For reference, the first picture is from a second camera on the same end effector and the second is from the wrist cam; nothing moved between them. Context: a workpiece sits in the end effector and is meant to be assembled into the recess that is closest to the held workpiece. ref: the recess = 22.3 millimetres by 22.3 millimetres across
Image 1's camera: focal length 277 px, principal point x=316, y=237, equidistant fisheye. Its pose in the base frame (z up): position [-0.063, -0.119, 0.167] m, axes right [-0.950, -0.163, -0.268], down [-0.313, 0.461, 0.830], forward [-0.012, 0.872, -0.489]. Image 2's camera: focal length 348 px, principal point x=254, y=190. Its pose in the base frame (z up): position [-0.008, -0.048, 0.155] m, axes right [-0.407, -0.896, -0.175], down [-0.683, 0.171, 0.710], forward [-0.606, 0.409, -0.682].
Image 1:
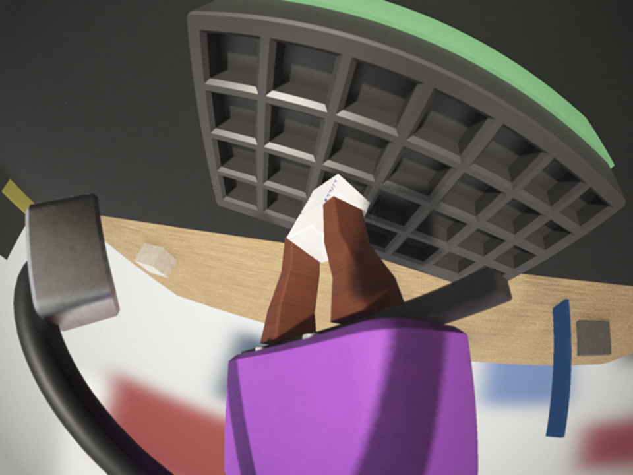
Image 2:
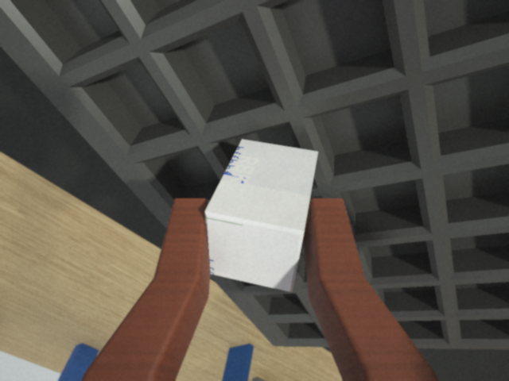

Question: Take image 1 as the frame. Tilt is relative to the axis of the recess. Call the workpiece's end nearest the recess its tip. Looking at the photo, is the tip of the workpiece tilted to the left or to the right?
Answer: To the right.
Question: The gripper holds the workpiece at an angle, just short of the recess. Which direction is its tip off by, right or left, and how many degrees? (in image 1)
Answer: Right, 8 degrees
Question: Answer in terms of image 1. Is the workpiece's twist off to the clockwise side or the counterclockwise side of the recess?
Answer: clockwise
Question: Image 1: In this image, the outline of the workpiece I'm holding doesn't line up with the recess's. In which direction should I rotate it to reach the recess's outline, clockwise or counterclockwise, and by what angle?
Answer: Counterclockwise, 26°.
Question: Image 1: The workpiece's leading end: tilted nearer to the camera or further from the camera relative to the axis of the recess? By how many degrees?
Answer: 0 degrees
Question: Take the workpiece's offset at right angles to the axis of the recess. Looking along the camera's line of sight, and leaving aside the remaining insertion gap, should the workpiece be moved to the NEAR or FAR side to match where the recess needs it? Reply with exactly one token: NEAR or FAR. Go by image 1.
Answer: FAR
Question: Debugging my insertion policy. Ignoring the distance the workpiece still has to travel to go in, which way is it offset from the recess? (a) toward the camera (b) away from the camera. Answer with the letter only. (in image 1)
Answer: a
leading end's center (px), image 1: x=341, y=195
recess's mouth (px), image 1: x=340, y=193
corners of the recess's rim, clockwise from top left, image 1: x=324, y=173, x=367, y=187, x=354, y=212, x=316, y=199
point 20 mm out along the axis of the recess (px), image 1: x=331, y=224
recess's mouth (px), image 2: x=264, y=166
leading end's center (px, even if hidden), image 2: x=276, y=174
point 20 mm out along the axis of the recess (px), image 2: x=252, y=215
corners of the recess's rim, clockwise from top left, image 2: x=216, y=146, x=285, y=128, x=310, y=184, x=247, y=196
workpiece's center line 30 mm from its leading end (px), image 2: x=252, y=250
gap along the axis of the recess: 4.9 mm
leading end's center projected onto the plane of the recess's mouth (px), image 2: x=278, y=163
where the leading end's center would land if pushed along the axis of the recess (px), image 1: x=343, y=188
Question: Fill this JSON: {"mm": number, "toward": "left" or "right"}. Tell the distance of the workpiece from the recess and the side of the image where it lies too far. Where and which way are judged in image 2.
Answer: {"mm": 4.2, "toward": "right"}
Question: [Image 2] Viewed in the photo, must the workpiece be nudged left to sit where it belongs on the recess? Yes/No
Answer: Yes
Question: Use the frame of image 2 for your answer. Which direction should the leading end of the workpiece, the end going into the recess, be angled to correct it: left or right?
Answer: left
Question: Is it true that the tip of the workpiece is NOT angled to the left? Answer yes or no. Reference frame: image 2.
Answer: yes
